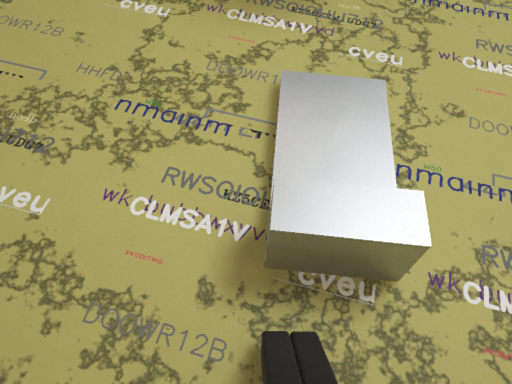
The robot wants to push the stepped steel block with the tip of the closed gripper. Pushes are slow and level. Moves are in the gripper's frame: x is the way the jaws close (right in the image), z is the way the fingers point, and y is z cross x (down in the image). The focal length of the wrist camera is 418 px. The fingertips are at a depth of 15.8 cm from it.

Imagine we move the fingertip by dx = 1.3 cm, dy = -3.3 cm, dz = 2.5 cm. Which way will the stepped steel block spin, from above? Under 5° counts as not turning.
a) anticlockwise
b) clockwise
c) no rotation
c
